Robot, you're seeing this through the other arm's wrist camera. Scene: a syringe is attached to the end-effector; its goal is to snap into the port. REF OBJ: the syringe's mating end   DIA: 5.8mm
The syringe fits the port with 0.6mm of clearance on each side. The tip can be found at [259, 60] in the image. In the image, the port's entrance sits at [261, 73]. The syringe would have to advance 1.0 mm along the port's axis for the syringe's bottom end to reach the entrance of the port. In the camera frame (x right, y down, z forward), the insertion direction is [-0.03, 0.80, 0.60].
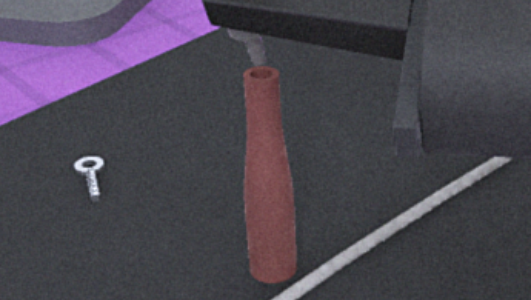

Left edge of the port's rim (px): [250, 74]
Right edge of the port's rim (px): [272, 73]
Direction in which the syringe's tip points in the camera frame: [0.09, 0.53, 0.84]
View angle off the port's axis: 64°
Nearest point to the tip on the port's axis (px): [261, 71]
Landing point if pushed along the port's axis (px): [259, 63]

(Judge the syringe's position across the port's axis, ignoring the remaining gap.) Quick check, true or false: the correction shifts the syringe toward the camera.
True

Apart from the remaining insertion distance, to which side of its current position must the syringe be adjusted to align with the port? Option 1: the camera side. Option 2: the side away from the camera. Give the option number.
1

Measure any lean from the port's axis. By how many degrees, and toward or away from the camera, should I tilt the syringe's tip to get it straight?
20 degrees, toward the camera.

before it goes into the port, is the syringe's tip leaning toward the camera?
no

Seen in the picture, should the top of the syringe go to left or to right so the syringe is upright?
right

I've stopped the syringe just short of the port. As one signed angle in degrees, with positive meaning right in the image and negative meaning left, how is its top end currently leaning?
-9°
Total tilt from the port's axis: 22°
